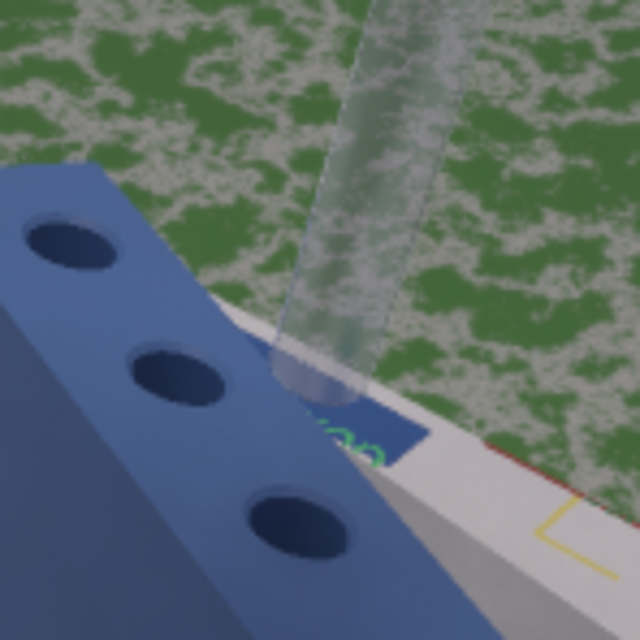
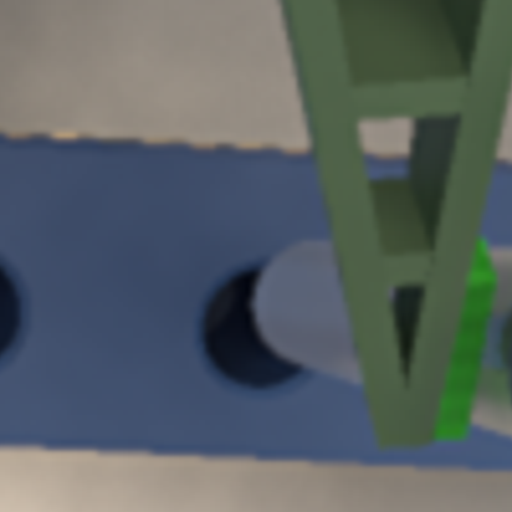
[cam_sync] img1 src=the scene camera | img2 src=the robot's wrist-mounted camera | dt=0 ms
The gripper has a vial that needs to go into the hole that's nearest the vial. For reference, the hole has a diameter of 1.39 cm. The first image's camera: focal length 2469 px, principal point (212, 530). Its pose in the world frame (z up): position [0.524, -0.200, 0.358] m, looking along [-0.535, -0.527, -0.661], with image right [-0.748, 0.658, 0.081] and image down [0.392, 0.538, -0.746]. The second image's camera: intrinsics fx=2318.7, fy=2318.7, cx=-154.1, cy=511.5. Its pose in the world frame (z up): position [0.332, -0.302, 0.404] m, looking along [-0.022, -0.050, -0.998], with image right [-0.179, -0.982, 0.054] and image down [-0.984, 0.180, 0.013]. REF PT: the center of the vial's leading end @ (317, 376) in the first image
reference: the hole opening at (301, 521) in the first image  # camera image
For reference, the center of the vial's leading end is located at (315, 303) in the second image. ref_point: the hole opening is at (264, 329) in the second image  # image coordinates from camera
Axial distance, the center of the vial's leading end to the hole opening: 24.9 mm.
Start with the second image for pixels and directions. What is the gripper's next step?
Tilt the vial's tail end 3 deg to the right and 4 deg toward the bottom of the picture, pivoting on its tip. Shift the vial 5.6 mm toward the bottom of the picture. Then guide it straight in.
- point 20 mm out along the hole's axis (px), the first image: (341, 400)
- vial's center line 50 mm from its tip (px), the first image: (422, 34)
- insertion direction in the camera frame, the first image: [-0.24, 0.78, 0.58]
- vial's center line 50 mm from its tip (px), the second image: (431, 325)
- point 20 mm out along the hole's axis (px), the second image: (305, 351)
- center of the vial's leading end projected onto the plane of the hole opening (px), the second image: (262, 280)
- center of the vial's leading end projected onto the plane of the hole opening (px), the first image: (268, 529)
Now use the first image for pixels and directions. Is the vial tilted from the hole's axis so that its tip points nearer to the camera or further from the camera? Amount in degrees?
further, 5 deg
